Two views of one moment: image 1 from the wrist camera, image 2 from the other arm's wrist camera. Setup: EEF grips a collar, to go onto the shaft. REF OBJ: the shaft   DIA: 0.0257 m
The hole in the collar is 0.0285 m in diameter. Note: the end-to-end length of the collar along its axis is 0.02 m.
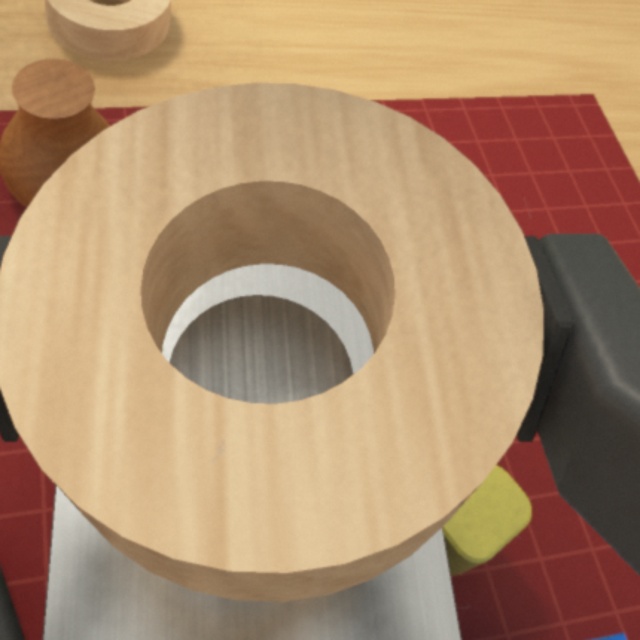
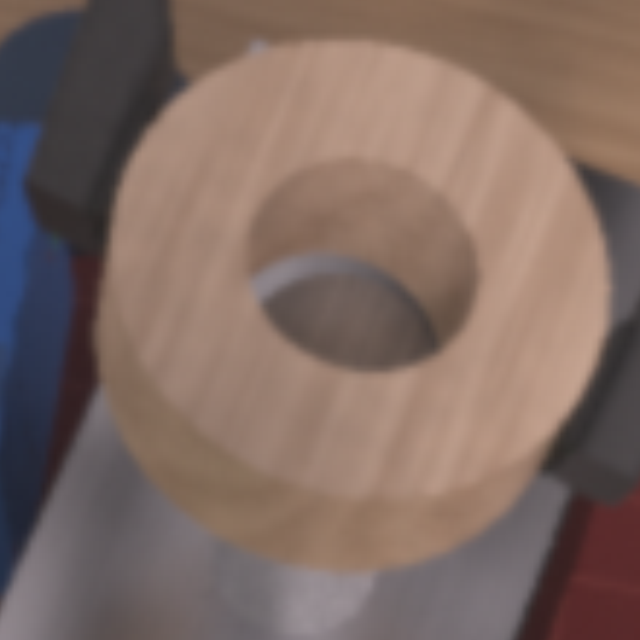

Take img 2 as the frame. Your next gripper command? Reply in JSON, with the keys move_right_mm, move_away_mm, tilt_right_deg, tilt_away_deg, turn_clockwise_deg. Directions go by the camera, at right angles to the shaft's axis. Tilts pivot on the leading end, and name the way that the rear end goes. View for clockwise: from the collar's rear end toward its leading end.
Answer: {"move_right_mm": 1.0, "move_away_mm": 1.4, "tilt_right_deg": -4, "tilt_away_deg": 0, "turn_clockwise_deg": 0}
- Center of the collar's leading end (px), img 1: [267, 355]
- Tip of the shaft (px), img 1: [261, 376]
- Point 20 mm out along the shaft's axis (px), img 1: [272, 308]
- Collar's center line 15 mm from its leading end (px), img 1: [267, 303]
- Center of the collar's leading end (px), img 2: [331, 353]
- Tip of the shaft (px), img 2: [337, 360]
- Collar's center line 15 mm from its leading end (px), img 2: [355, 287]
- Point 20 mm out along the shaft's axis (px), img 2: [358, 269]
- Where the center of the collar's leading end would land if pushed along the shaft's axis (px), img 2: [328, 368]
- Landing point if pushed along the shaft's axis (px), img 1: [266, 366]
